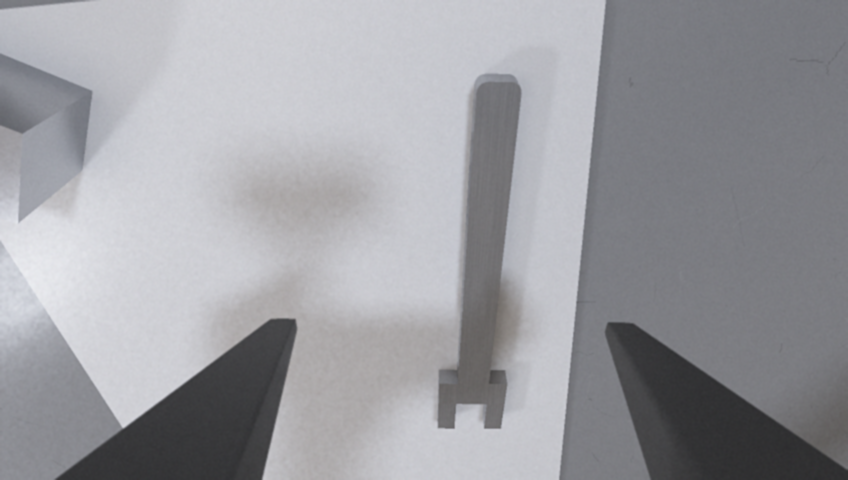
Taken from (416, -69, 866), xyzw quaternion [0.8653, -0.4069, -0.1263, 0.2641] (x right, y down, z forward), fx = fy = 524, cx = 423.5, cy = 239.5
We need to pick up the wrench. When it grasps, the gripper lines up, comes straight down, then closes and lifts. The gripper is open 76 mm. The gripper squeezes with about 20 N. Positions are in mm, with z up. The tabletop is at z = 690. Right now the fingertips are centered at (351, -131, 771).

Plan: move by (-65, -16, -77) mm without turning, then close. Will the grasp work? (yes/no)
no

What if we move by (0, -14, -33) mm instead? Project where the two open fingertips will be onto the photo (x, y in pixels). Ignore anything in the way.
(357, 270) and (604, 273)

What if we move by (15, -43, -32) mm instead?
(460, 291) and (702, 294)

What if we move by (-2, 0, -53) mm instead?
(326, 216) and (555, 219)

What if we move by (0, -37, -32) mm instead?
(415, 308) and (651, 311)

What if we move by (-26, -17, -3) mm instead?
(300, 397) and (569, 400)

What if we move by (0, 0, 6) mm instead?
(291, 341) and (612, 345)

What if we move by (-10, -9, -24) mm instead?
(322, 300) and (576, 303)
